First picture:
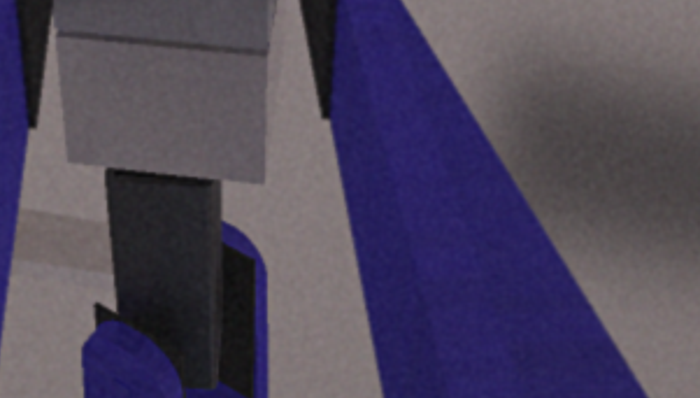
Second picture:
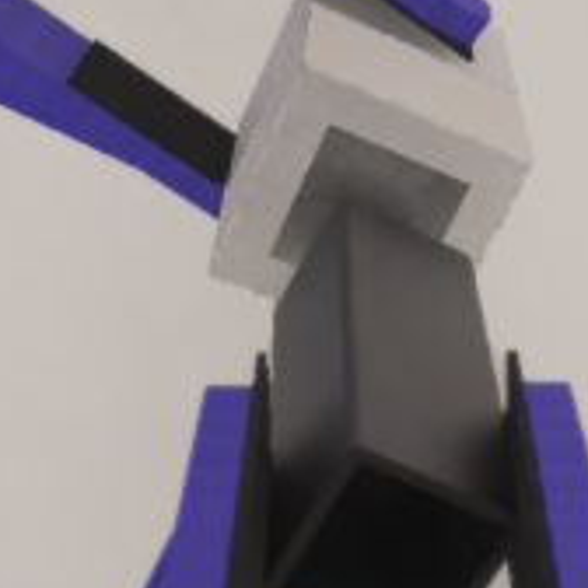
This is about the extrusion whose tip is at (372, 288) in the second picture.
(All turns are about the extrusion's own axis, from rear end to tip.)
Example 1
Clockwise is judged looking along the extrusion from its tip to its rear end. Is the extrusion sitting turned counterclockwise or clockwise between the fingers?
Counterclockwise

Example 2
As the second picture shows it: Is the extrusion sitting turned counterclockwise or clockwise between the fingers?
Clockwise
